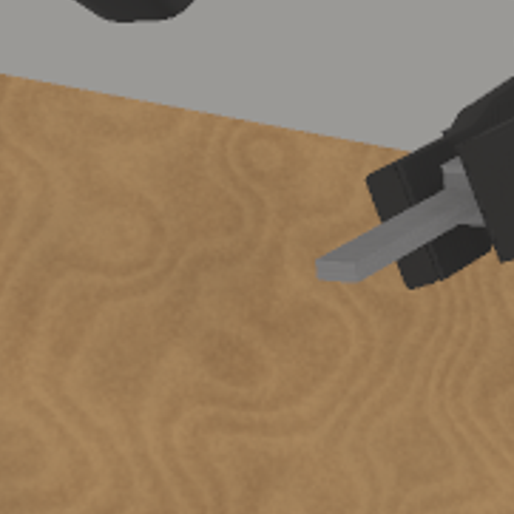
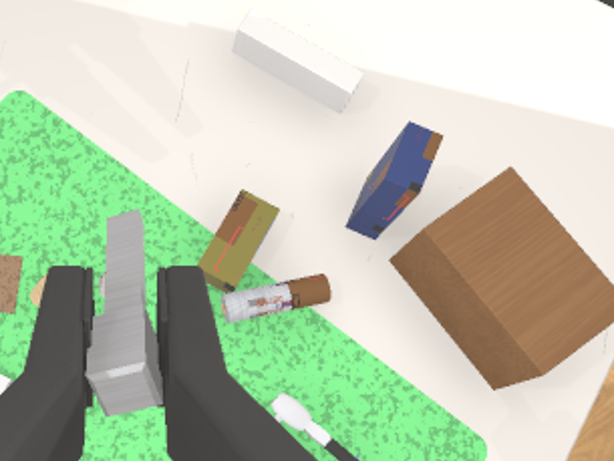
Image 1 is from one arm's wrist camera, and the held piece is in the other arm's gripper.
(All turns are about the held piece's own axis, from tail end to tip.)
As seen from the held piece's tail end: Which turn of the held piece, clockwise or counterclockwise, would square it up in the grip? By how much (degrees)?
Clockwise, 18°
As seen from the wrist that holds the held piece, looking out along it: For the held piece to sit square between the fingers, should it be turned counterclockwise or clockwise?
Clockwise
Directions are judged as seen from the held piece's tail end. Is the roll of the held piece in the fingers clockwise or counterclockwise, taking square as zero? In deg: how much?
Counterclockwise, 18°
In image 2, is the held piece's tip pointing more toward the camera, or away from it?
Away
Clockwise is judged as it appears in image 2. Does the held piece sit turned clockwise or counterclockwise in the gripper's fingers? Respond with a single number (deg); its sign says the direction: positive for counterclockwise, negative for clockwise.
18
